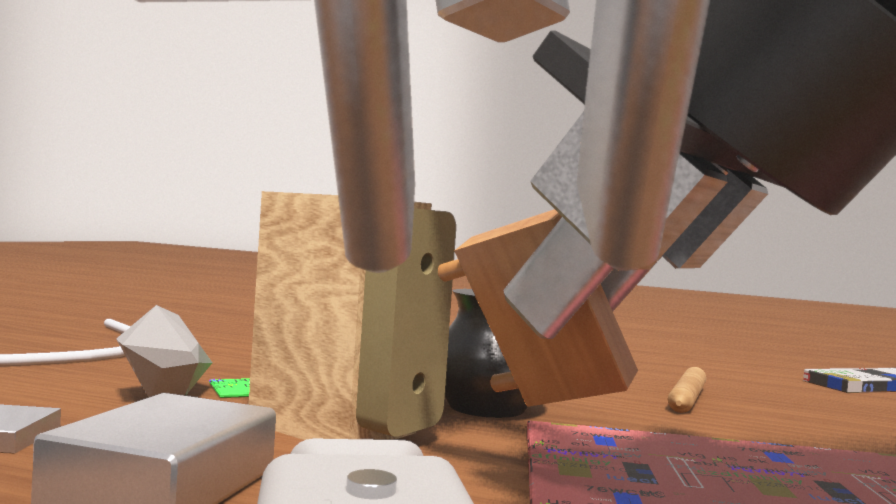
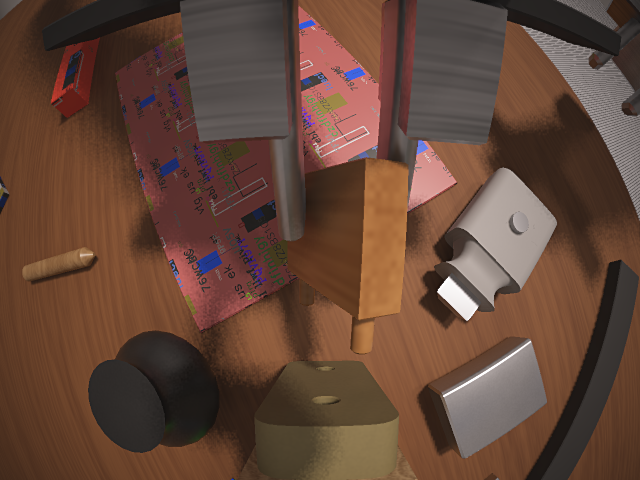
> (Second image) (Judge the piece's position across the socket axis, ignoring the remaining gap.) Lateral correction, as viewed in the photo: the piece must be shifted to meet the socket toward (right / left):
Left

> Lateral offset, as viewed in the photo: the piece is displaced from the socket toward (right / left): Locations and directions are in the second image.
Right

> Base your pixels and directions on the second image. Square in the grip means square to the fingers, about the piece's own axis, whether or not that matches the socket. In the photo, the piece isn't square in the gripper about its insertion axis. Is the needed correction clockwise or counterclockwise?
Clockwise

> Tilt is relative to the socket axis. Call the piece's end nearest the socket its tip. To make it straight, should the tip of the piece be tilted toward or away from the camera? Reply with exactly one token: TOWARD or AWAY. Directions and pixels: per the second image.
TOWARD

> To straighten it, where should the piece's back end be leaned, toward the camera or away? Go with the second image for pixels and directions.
It should be leaned away from the camera.

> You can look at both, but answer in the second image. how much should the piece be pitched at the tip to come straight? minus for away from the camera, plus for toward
+19°

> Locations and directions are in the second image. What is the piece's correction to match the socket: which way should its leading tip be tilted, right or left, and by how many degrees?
Right, 2 degrees

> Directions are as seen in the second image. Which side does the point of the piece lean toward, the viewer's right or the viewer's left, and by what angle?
The viewer's left, 2°

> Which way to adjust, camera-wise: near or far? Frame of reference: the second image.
Far.

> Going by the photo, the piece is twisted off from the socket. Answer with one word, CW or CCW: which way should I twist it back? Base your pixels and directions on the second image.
CW

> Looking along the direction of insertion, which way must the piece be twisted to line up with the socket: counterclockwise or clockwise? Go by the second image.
clockwise

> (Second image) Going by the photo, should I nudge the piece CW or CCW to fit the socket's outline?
Nudge it 23° CW.
